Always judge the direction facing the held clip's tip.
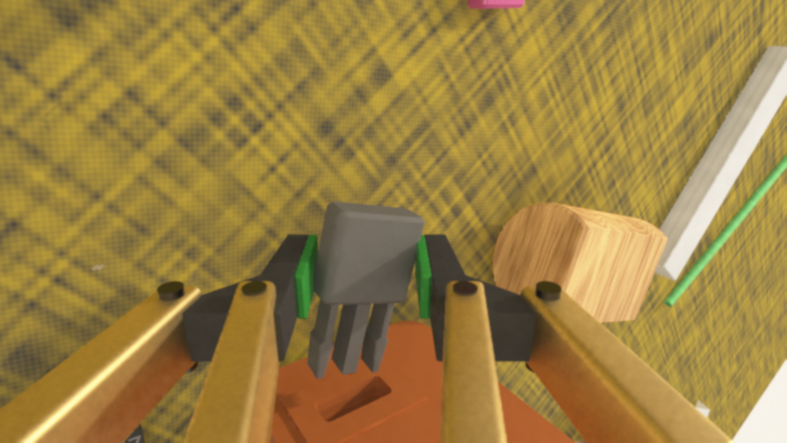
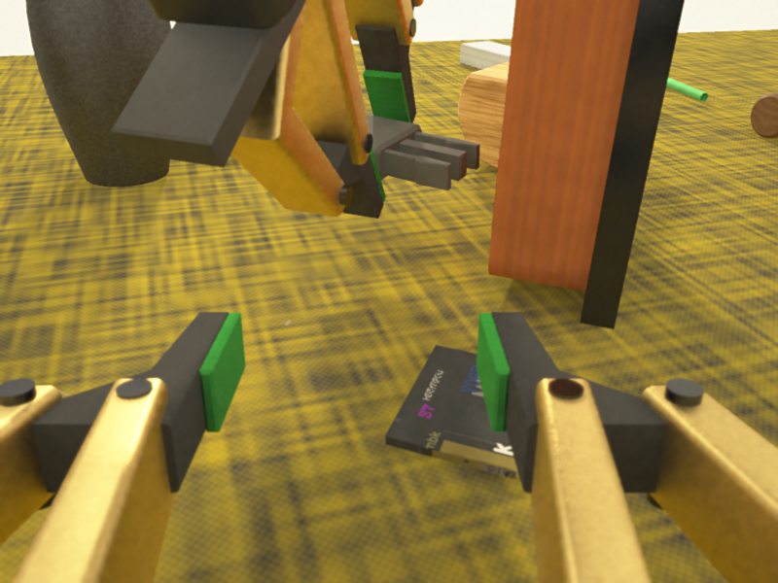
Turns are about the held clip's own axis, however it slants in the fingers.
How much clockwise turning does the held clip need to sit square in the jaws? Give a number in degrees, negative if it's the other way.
-29
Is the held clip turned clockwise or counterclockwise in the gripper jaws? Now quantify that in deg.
29 degrees clockwise
